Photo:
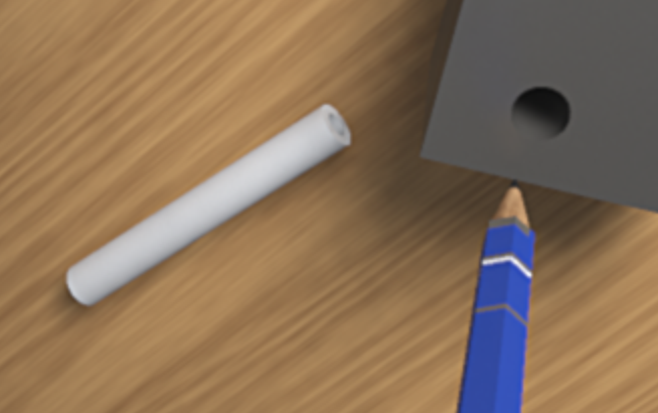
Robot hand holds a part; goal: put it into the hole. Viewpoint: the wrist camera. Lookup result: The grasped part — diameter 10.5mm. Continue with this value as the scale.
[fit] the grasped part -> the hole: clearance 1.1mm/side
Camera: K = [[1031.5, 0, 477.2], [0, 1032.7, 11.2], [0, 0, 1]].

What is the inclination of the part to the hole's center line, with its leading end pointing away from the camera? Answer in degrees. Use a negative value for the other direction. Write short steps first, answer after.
Leading end at (514, 181)
50 mm back along its center line: (498, 326)
If it were straight, that would be at (525, 328)
The difference has a component of 3.4 px toward the camera
At about 4.85 px/mm, that's 3.4 / 4.85 = 0.7 mm
Its back end leans asin(0.7 / 50) = 1° that way, so its leading end points away from the camera
Answer: 1

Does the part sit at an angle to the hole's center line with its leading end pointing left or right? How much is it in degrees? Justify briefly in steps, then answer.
Leading end at (514, 181)
50 mm back along its center line: (498, 326)
If it were straight, that would be at (525, 328)
The difference has a component of 26.8 px left
At about 5.84 px/mm, that's 26.8 / 5.84 = 4.6 mm
Its back end leans asin(4.6 / 50) = 5° that way, so its leading end points right
Answer: Right, 5°

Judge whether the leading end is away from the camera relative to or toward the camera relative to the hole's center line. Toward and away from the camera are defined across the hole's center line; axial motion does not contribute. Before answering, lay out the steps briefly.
Leading end at (514, 181), hole at (540, 113)
Gap along the axis ≈ 1.5 mm
Pushed straight in, it lands at (514, 177)
Its miss has a component of 61.3 px away from the camera
Scale that way ≈ 4.14 px/mm
Offset = 61.3 / 4.14 = 14.8 mm
Answer: Away

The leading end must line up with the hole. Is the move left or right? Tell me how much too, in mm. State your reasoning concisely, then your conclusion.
Leading end at (514, 181), hole at (540, 113)
Gap along the axis ≈ 1.5 mm
Pushed straight in, it lands at (514, 177)
Its miss has a component of 32.3 px left
Scale that way ≈ 4.65 px/mm
Offset = 32.3 / 4.65 = 6.9 mm
Answer: Right, 6.9 mm

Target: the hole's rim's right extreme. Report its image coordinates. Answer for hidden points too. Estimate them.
(570, 110)

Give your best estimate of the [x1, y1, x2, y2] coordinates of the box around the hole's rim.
[511, 86, 570, 140]

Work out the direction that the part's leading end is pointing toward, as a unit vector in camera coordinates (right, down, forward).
[0.09, -0.35, 0.93]

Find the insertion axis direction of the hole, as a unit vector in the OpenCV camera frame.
[0.00, -0.35, 0.94]

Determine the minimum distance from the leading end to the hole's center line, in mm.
16.4 mm
